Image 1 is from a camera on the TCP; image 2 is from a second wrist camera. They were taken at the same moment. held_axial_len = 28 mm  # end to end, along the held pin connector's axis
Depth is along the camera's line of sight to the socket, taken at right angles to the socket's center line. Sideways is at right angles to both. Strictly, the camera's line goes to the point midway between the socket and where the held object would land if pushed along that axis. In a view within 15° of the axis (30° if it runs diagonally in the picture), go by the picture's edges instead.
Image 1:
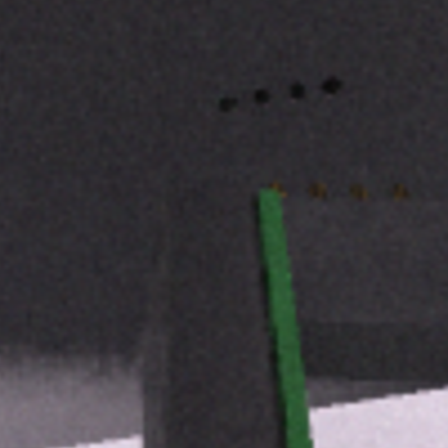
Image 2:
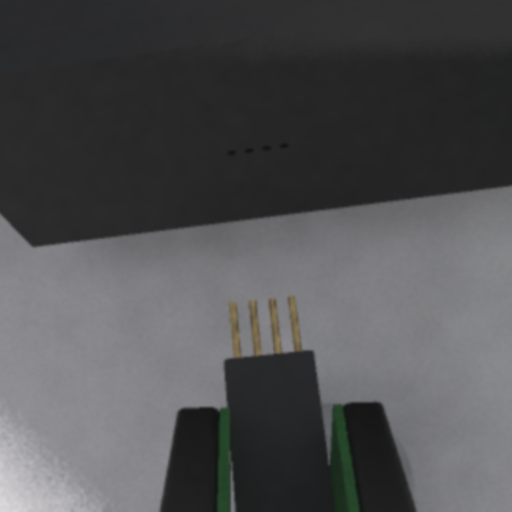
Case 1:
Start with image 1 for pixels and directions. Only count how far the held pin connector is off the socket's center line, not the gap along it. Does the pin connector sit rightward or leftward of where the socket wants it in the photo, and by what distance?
Rightward, 0.7 mm
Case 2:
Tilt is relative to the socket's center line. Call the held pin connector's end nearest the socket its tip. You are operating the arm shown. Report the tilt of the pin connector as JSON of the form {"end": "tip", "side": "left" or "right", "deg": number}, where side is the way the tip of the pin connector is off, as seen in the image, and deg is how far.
{"end": "tip", "side": "right", "deg": 1.8}
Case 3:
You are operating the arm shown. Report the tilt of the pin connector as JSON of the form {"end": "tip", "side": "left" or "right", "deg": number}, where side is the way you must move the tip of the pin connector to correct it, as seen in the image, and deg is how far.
{"end": "tip", "side": "left", "deg": 1.8}
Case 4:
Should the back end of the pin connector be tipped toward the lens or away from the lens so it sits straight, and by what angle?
Away from the lens, 2.3°
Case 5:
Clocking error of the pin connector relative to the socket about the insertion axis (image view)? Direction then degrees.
CW 10.5 deg
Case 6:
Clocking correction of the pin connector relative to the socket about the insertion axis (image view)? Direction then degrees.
CCW 10.5 deg
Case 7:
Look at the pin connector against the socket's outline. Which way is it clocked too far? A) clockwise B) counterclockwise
A
